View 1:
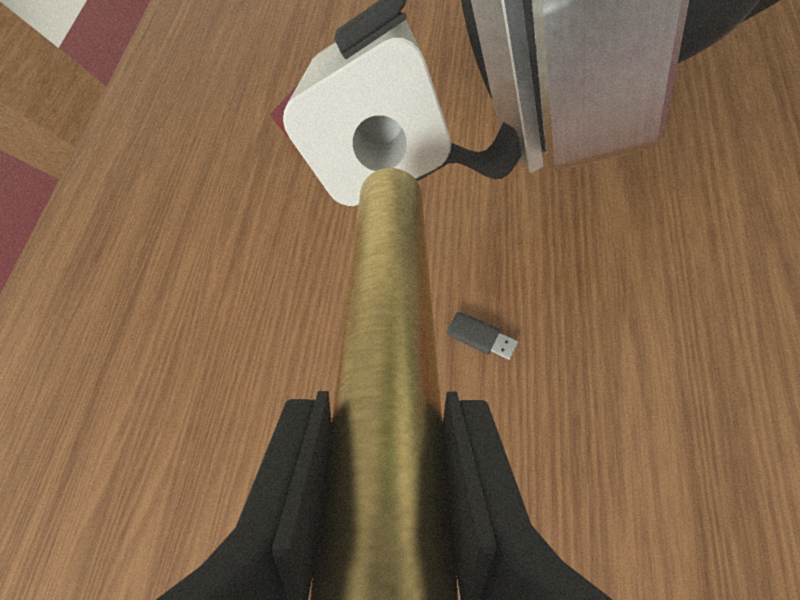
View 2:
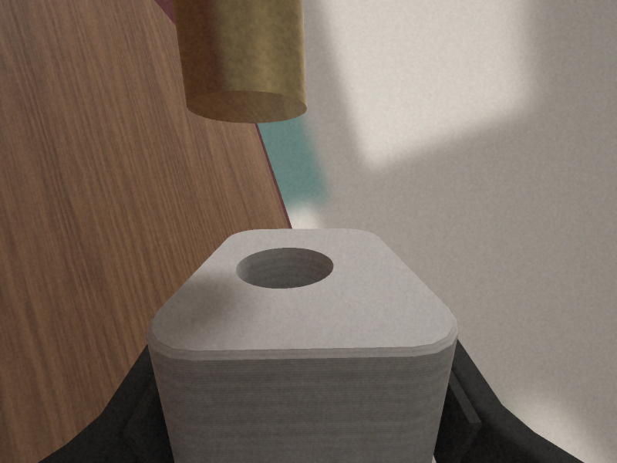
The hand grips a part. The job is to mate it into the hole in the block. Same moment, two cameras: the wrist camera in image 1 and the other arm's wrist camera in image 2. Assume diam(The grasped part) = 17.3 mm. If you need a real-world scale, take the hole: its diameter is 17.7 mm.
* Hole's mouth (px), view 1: x=379, y=145
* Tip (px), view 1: x=390, y=197
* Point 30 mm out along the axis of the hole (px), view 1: x=381, y=192
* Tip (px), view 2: x=249, y=110
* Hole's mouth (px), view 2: x=285, y=264
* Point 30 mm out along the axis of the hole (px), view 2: x=279, y=79
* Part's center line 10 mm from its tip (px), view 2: x=243, y=34
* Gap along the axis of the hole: 26 mm
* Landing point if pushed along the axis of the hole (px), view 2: x=259, y=266
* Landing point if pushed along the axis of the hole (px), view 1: x=388, y=157

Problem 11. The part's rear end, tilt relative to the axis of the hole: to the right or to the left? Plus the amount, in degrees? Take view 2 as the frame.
1.4 degrees left

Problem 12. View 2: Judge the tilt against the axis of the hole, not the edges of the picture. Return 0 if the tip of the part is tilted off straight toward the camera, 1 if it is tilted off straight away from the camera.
0

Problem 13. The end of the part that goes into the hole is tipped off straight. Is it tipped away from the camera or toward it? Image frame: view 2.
toward

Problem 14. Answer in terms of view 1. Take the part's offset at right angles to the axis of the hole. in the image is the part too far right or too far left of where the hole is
too far right

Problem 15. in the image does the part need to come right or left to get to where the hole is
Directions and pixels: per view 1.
left
